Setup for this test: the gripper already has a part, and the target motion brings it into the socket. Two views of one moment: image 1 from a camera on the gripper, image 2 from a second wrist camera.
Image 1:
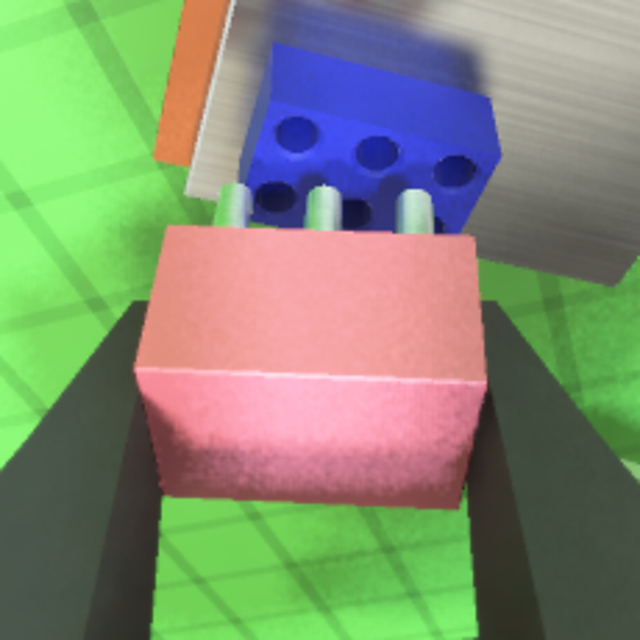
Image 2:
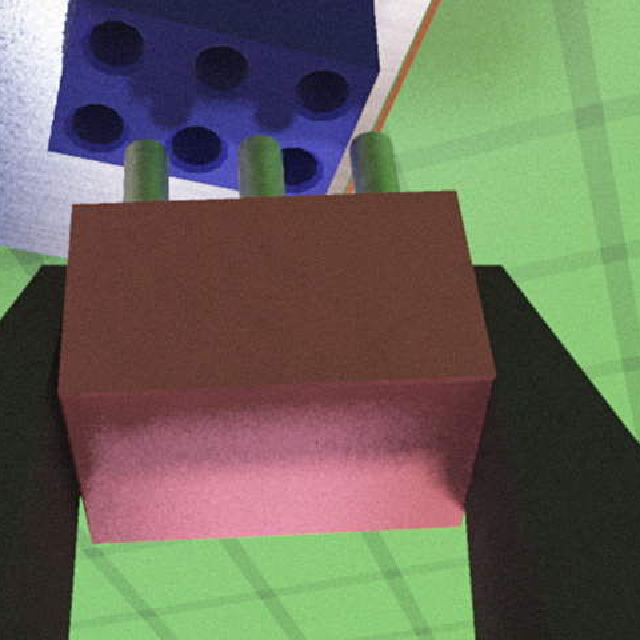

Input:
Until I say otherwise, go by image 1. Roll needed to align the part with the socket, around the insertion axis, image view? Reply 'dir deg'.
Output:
cw 16

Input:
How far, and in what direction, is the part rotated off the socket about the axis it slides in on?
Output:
16 degrees counterclockwise

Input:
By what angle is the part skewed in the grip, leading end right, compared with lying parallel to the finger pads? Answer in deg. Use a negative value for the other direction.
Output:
+3

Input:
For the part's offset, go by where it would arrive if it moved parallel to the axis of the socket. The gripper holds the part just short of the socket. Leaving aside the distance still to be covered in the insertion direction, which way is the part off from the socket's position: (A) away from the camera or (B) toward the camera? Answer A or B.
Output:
B

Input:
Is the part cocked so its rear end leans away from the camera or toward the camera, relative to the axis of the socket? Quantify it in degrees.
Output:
1° toward

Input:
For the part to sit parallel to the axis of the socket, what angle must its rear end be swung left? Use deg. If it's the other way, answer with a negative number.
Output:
-3

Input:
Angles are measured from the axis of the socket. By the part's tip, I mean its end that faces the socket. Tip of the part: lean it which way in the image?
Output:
Left
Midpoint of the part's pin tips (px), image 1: (324, 232)
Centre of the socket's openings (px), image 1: (364, 188)
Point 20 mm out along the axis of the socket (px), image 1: (369, 284)
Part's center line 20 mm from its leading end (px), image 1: (317, 339)
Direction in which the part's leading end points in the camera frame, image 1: [0.05, -0.75, 0.66]
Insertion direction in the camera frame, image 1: [0.00, -0.76, 0.65]
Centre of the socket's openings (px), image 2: (208, 112)
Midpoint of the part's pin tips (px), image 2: (259, 192)
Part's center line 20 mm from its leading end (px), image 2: (268, 331)
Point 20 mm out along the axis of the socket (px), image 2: (202, 235)
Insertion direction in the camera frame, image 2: [0.00, -0.76, 0.65]
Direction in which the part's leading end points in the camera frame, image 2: [-0.05, -0.77, 0.64]
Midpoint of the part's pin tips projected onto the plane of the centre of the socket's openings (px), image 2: (260, 123)
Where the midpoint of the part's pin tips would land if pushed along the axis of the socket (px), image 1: (323, 179)

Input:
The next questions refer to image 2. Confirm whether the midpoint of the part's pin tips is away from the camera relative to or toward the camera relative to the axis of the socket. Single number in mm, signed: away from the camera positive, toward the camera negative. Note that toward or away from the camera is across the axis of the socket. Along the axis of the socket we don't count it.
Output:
+1.4

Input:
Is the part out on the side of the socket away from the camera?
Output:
Yes

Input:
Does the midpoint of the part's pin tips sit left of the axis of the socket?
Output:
No

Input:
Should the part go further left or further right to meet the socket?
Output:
left

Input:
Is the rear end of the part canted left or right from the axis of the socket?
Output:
Right

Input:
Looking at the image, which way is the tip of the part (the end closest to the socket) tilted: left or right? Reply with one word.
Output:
left
